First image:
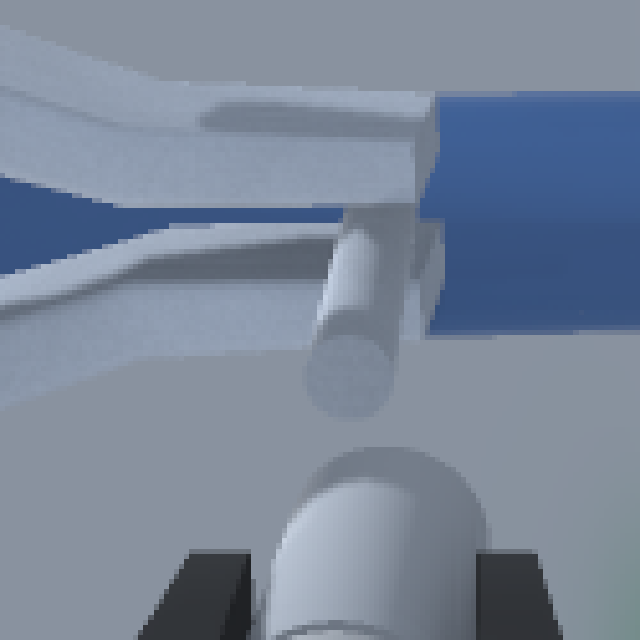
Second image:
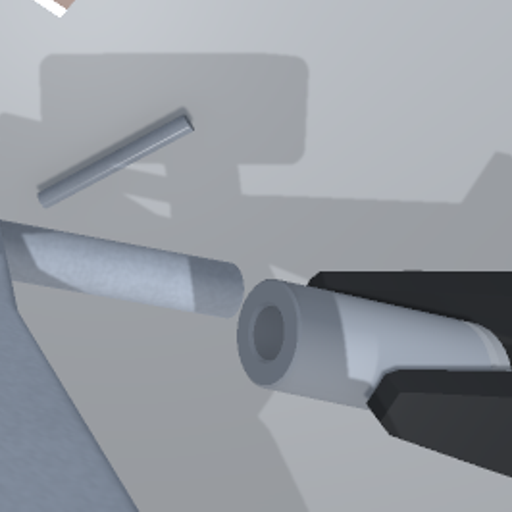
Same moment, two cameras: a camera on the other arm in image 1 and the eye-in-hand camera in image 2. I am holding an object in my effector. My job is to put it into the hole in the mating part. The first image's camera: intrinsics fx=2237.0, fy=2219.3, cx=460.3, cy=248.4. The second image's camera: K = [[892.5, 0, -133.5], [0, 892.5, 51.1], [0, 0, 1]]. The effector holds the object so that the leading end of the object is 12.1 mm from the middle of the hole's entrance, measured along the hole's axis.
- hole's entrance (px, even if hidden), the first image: [389, 536]
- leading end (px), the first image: [349, 378]
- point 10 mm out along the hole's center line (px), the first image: [401, 486]
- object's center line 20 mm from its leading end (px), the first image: [363, 302]
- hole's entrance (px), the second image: [265, 332]
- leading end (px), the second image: [227, 290]
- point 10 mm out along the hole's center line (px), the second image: [203, 318]
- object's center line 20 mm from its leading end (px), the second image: [94, 266]
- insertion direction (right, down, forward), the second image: [0.97, 0.23, 0.11]
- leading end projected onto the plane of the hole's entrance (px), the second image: [306, 307]
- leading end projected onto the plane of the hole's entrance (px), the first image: [330, 432]
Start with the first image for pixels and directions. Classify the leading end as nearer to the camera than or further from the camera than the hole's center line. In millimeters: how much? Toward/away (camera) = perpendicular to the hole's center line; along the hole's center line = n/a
7.3 mm nearer
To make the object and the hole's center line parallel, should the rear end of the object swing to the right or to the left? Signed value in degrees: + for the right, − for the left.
+3
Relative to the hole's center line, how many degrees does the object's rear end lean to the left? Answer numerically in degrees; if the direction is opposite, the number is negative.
+3
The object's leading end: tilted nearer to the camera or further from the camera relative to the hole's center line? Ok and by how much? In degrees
1° nearer
